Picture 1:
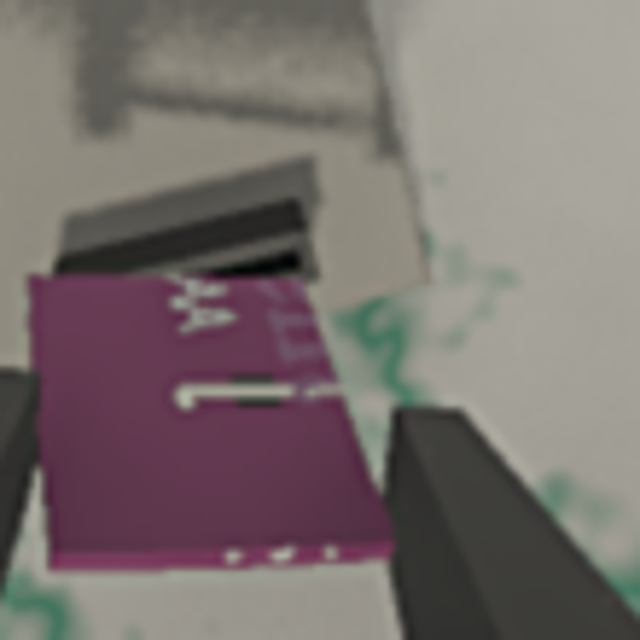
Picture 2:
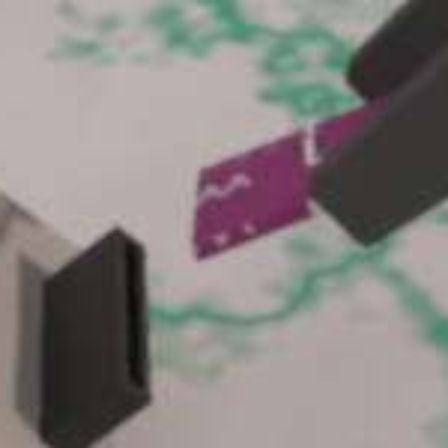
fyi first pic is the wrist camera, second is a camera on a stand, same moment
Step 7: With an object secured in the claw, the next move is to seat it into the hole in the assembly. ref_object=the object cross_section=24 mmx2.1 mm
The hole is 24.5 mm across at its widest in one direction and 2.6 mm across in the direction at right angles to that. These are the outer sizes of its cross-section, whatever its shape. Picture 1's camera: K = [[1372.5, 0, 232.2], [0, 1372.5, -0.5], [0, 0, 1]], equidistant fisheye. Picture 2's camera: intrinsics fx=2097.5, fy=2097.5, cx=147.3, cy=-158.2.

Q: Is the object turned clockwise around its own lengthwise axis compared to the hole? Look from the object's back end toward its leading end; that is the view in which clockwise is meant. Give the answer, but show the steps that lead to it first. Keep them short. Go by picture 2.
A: Across its leading end, its midline runs from [194, 206] to [201, 222]
Matched to the hole, that would run from [194, 208] to [200, 220]
So it's rolled about 20° clockwise
So: Yes

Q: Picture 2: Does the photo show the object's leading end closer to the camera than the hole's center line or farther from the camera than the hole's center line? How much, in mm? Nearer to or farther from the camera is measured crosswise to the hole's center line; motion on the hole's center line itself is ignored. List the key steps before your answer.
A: Picture 2: leading end at [197, 214], hole at [133, 311]
Picture 1: leading end at [165, 285], hole at [181, 288]
Let g be the gap along the axis, d the offset away from picture 2's camera, and s the offset downward in picture 2
s ≈ -4.7 mm
In picture 2 it looks 12.9 mm out along the axis: 0.87 g + 0.49 d = 12.9
In picture 1 it looks -1.4 mm across the axis (right is positive): 0.94 d - 0.33 s = -1.4
Solving: g = 16.6 mm, d = -3.1 mm
So: 3.1 mm closer

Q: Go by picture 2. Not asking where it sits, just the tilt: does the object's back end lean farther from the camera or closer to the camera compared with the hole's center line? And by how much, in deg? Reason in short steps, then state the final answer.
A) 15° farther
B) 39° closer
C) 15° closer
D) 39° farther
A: If it were straight, the object would be seen about 64° from end-on
It's seen about 79° from end-on
Its back end leans 79 - 64 = 15° farther from the camera, so its leading end points closer to the camera
So: A

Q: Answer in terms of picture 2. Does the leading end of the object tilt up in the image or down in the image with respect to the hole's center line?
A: Up
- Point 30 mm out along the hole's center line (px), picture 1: [178, 403]
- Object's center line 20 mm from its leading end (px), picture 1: [199, 443]
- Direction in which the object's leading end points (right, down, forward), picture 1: [-0.17, -0.42, 0.89]
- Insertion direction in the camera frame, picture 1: [-0.03, -0.10, 0.99]
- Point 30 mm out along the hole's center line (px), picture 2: [311, 179]
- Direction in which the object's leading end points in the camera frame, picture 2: [-0.91, 0.39, 0.14]
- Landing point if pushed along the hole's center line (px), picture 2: [100, 287]
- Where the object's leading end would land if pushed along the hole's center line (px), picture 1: [168, 234]

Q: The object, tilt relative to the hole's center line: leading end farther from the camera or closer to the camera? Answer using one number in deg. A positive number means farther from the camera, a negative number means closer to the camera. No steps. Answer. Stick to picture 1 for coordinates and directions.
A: -19

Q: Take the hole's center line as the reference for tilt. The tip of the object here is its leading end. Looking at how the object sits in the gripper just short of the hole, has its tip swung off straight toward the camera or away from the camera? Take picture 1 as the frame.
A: Its tip has swung 19° toward the camera.

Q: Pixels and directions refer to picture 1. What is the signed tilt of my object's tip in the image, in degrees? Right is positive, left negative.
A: -9°

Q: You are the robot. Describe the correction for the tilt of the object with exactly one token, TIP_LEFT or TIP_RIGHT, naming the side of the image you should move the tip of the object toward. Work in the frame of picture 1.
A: TIP_RIGHT
